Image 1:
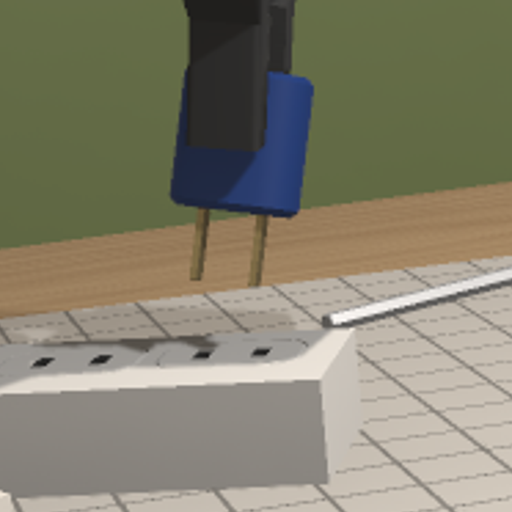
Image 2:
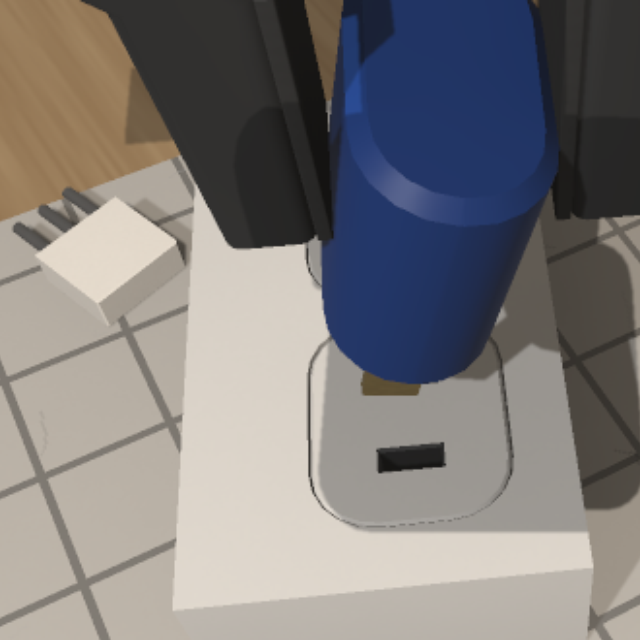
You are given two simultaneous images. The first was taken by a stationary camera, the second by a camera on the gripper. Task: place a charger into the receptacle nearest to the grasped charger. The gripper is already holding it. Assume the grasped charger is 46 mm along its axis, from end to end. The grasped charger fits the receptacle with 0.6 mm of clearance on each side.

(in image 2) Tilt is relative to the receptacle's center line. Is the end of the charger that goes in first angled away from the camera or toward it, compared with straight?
away
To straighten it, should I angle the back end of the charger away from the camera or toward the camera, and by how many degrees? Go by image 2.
Away from the camera, 11 degrees
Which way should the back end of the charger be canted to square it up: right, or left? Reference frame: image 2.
It should be canted left.
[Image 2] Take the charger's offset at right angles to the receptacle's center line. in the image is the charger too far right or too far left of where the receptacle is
too far left
